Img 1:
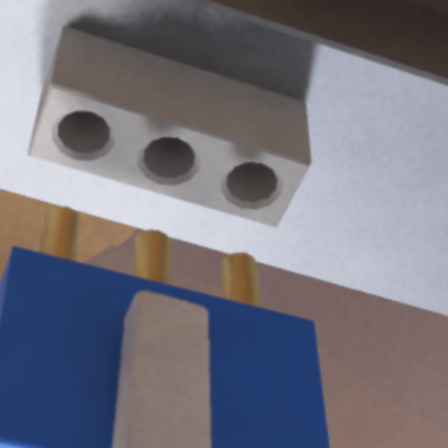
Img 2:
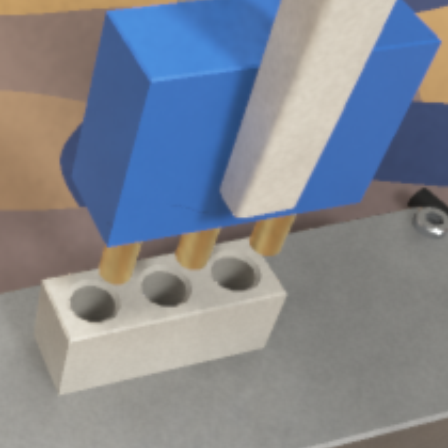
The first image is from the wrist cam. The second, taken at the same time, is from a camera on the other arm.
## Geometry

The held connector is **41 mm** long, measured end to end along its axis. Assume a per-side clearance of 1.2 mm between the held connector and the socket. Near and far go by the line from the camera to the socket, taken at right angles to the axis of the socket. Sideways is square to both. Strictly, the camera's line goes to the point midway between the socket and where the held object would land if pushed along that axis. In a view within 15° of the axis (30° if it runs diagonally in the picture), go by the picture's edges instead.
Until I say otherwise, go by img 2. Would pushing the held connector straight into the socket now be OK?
Not yet. Move the held connector 3 mm left and 4 mm away from the camera. Then push it straight in.
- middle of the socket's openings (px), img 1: [168, 160]
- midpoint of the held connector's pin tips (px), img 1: [152, 242]
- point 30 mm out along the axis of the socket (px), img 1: [158, 319]
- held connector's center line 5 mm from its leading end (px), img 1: [151, 269]
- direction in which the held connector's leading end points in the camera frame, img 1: [0.00, -0.65, 0.76]
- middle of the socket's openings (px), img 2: [164, 285]
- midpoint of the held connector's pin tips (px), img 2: [191, 257]
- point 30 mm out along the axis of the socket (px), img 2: [205, 145]
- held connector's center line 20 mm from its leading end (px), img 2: [227, 157]
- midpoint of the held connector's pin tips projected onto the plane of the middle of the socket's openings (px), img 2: [175, 308]
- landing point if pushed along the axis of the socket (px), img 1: [156, 185]
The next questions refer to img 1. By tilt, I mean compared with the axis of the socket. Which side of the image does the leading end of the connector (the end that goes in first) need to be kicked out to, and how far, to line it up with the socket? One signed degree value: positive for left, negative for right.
-2°
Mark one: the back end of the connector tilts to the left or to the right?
right
